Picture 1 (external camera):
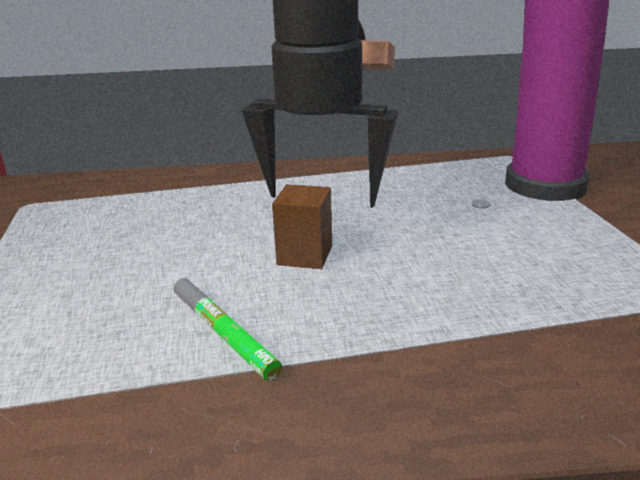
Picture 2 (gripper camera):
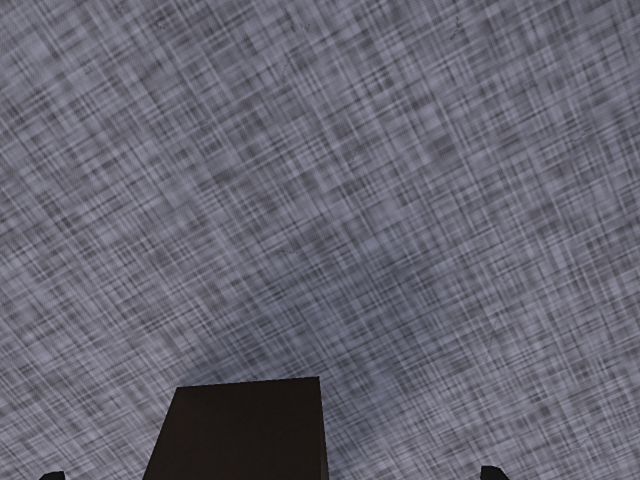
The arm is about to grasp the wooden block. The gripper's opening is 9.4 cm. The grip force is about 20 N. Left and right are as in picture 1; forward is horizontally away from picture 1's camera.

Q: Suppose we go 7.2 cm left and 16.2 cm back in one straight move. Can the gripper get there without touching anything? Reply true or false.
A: true
